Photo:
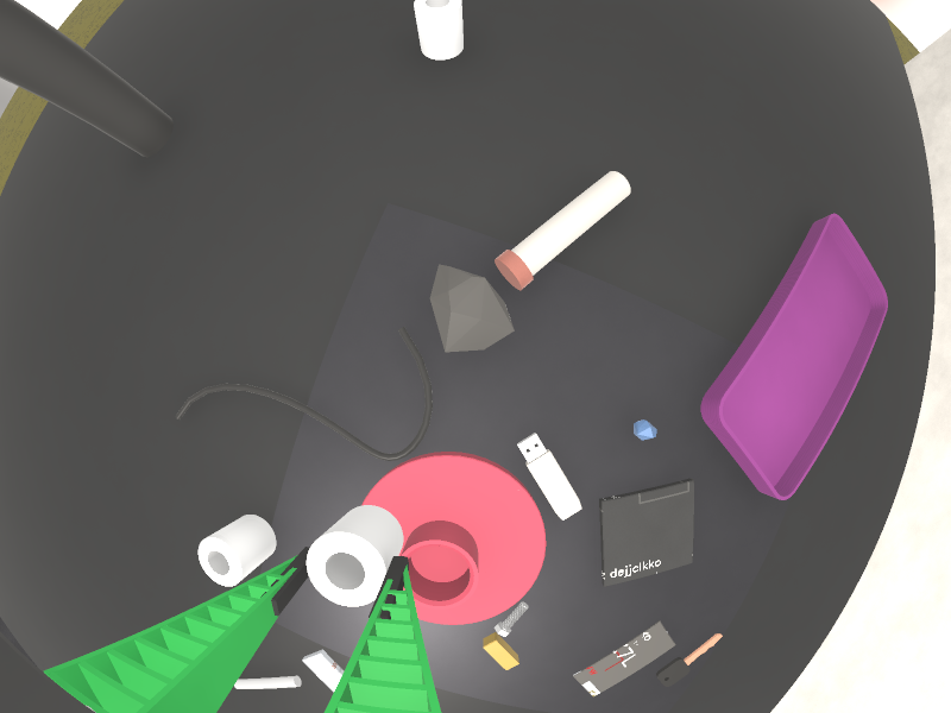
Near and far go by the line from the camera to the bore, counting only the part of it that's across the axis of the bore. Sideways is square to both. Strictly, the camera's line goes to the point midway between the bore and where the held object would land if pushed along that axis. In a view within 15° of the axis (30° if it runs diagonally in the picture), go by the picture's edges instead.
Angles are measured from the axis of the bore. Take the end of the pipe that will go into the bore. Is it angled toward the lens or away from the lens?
Away from the lens
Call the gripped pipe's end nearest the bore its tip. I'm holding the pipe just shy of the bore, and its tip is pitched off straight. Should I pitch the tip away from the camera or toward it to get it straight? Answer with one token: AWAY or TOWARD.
TOWARD
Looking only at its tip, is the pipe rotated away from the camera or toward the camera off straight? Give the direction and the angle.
Away from the camera, 5.4°
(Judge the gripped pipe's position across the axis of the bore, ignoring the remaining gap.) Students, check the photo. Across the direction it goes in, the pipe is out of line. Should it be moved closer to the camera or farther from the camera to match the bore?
Farther
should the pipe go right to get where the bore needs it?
yes
